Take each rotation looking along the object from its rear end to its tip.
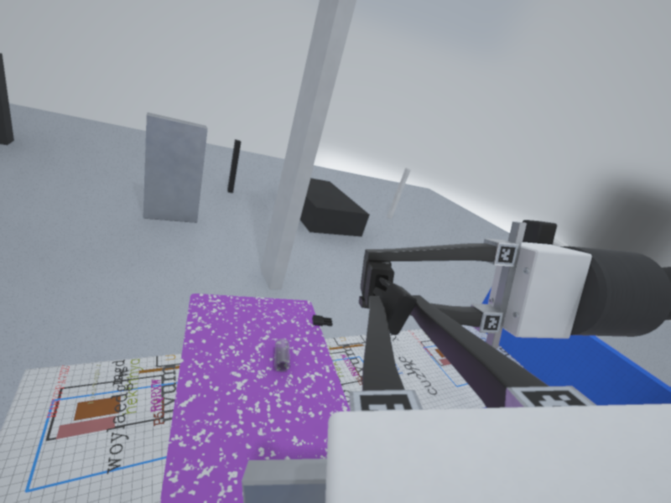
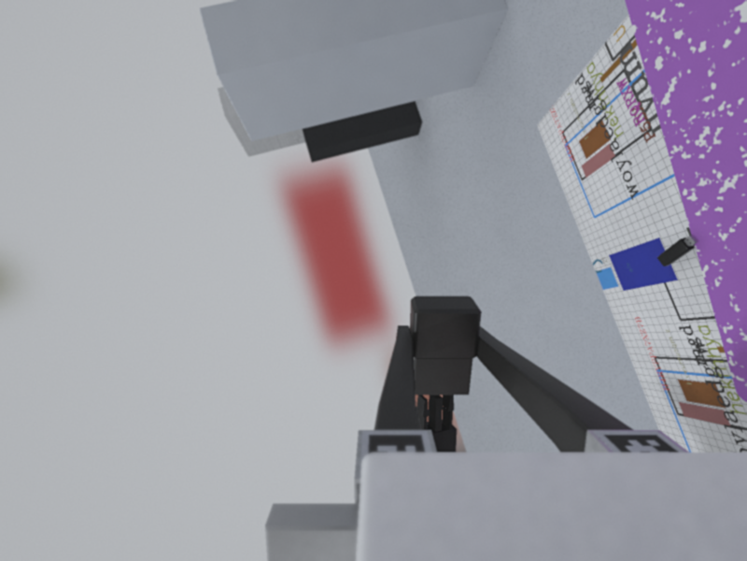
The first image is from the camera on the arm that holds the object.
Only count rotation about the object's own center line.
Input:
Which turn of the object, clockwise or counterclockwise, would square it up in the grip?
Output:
Counterclockwise

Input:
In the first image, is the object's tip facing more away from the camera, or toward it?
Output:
Away
